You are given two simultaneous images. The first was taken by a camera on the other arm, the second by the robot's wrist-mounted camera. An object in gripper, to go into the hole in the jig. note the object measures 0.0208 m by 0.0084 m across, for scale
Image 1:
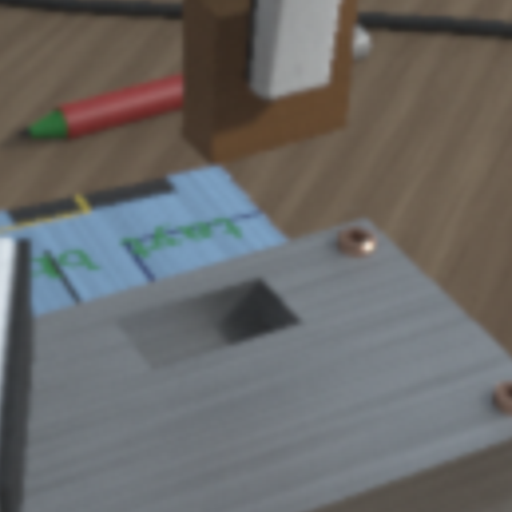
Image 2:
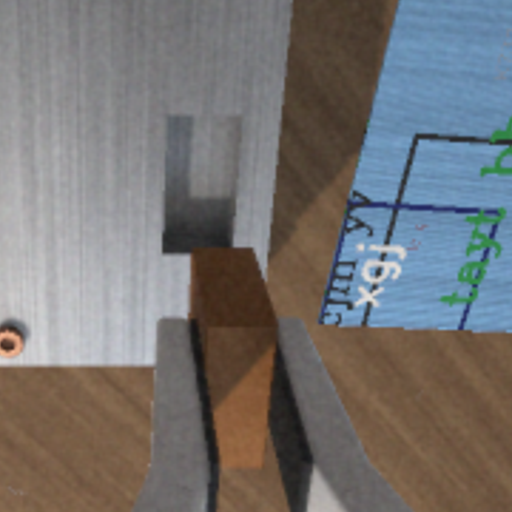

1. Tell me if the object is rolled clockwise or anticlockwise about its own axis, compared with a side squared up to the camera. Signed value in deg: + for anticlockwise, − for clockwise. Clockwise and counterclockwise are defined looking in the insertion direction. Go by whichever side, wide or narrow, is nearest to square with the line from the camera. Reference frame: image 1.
31.8

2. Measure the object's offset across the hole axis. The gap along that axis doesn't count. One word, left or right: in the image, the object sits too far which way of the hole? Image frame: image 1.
right

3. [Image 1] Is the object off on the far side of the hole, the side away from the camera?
Yes

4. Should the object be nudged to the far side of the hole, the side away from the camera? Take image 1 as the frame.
No
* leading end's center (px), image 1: [264, 133]
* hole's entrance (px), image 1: [208, 322]
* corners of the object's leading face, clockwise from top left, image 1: [181, 137], [313, 99], [346, 129], [211, 169]
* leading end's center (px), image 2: [217, 314]
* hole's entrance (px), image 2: [200, 187]
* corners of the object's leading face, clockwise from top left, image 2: [191, 246], [253, 246], [242, 376], [185, 376]
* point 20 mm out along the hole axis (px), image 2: [212, 238]
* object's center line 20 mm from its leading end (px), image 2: [234, 389]
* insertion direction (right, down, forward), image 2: [0.01, -0.52, 0.86]
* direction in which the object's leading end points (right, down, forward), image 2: [0.01, -0.49, 0.87]
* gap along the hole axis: 30 mm
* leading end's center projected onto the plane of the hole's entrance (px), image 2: [199, 227]
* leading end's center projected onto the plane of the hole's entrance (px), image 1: [251, 308]
